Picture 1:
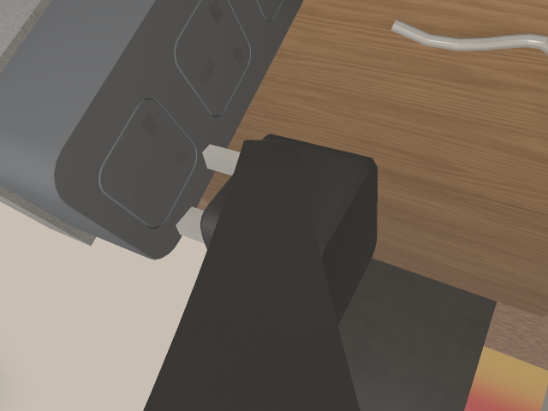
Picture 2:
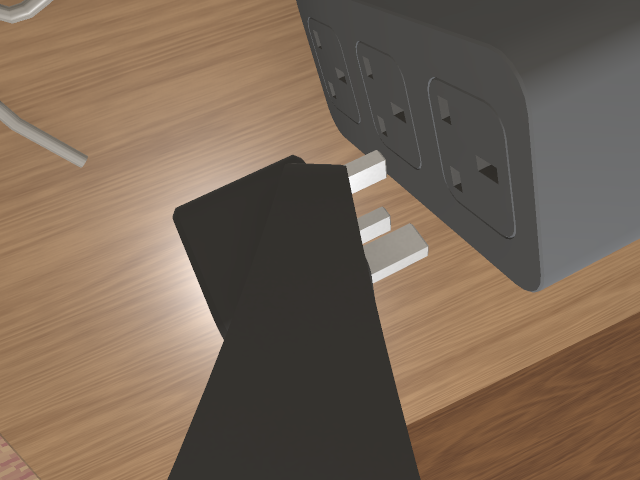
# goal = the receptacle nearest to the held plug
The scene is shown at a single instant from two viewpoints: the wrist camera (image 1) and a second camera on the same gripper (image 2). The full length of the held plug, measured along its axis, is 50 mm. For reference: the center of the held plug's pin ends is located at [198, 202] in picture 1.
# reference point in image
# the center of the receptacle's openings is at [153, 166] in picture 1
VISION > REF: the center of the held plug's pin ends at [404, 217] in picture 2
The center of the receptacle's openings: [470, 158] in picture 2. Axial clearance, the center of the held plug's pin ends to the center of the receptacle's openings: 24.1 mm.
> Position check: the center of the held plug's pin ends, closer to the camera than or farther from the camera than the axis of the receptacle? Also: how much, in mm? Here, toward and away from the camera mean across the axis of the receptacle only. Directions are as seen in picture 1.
closer, 4 mm
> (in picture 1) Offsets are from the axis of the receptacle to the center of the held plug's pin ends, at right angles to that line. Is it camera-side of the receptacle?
Yes.
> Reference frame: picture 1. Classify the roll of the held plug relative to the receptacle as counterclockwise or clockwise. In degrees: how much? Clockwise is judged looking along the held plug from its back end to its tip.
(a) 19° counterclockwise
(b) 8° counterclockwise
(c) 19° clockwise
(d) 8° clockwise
c
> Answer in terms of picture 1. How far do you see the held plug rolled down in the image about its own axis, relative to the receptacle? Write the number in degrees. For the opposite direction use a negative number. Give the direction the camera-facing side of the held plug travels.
-19
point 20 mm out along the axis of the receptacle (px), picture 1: [201, 181]
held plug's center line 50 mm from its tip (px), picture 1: [351, 253]
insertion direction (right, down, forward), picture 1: [-0.86, -0.27, 0.43]
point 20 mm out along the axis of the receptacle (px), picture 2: [403, 190]
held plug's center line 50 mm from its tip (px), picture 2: [219, 307]
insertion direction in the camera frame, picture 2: [0.89, -0.43, 0.14]
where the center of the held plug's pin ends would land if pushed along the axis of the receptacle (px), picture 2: [488, 176]
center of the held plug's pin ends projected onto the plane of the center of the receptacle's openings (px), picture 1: [139, 183]
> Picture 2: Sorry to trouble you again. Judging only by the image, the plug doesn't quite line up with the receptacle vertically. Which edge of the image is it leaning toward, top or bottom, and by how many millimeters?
Bottom, 6 mm
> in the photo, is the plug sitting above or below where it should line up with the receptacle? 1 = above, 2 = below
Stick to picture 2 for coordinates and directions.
2
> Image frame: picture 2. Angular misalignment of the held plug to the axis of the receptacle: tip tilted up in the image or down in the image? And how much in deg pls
0°
